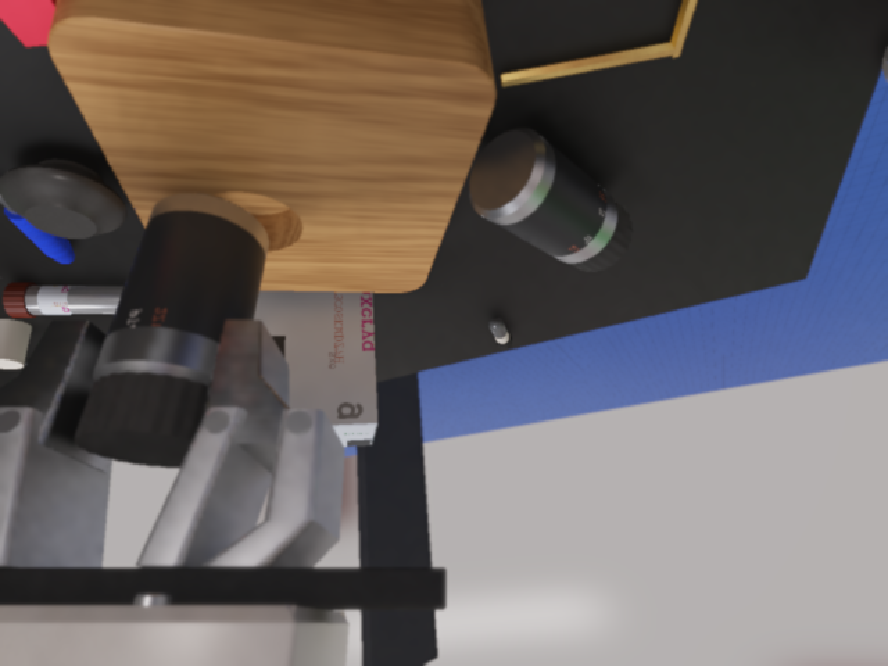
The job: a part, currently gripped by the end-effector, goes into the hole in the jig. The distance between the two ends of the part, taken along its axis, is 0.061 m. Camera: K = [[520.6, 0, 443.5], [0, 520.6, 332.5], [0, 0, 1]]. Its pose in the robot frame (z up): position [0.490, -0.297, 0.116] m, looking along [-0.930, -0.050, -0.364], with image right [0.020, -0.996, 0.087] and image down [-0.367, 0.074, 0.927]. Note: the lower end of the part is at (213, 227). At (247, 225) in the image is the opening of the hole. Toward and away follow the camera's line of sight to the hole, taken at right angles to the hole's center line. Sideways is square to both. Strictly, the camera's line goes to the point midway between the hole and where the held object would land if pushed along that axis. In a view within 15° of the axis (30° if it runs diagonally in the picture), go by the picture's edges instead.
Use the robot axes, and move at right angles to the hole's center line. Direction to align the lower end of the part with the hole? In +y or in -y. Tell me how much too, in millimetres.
5.6 mm -y
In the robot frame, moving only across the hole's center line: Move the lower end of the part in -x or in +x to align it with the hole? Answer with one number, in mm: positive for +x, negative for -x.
-9.4
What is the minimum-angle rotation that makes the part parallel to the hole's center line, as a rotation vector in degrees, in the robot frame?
[5, -8, 0]
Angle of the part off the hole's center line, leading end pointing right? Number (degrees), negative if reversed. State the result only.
+8
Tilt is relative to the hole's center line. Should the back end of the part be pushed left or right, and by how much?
Right, 8°
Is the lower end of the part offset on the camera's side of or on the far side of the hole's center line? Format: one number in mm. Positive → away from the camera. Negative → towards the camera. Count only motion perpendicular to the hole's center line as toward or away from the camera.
-6.7
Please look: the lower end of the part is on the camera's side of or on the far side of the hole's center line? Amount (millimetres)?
6.7 mm to the camera's side
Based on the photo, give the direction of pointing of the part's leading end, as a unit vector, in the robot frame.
[-0.13, -0.09, -0.99]
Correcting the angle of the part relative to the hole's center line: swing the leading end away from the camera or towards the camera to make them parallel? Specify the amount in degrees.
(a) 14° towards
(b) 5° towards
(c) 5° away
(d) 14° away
b
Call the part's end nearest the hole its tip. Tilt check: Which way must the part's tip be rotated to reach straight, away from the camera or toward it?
The tip must be rotated 5° toward the camera.
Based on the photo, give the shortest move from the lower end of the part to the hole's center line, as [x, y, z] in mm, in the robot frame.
[-9.4, -5.6, 0.0]
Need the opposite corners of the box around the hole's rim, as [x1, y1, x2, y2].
[189, 192, 302, 252]
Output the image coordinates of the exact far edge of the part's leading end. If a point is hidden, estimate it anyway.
(212, 253)
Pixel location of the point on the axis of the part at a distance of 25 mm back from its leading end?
(191, 306)
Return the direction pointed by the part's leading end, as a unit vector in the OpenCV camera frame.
[0.00, -0.87, 0.49]
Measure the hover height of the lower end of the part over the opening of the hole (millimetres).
6.4
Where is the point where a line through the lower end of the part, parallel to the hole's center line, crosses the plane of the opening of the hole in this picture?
(215, 206)
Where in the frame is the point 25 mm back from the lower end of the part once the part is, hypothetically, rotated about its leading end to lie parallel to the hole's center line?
(206, 312)
